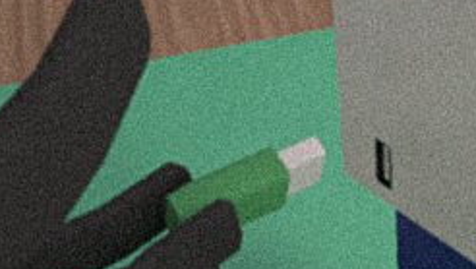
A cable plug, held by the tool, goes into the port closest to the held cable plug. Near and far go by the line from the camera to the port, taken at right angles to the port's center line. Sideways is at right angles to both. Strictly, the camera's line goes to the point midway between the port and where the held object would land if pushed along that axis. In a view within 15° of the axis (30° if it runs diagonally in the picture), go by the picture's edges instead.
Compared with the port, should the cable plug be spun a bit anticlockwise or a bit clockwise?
anticlockwise
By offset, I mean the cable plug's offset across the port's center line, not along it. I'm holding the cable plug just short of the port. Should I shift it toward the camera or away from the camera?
I should shift it away from the camera.
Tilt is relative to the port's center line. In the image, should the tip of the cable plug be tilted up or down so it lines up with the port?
up
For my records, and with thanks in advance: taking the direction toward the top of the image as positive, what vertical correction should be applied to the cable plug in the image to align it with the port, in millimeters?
-9 mm
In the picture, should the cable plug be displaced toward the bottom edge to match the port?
Yes
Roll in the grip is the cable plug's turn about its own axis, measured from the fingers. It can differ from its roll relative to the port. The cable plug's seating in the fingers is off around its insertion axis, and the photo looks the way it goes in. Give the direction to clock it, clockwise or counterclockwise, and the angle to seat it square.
counterclockwise, 20°
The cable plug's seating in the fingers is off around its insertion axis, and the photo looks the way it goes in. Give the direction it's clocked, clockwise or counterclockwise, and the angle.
clockwise, 20°
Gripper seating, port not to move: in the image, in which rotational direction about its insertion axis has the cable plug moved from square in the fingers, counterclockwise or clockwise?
Clockwise
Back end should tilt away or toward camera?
toward
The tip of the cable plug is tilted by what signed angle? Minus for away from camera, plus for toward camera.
+8°
